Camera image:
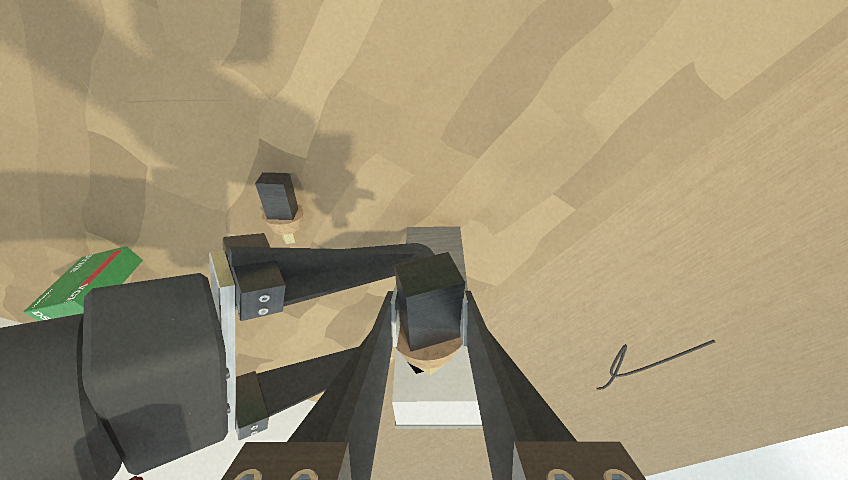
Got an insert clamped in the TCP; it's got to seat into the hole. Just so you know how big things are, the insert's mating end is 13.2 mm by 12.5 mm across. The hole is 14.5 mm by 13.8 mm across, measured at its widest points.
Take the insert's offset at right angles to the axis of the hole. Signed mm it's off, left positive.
-5.0 mm

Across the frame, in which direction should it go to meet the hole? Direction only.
left

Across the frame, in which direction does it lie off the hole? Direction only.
right

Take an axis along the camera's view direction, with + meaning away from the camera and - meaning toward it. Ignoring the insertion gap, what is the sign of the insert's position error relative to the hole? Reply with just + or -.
-

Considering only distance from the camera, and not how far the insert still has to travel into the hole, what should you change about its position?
Move it farther from the camera

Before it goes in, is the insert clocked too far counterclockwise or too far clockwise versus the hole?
counterclockwise
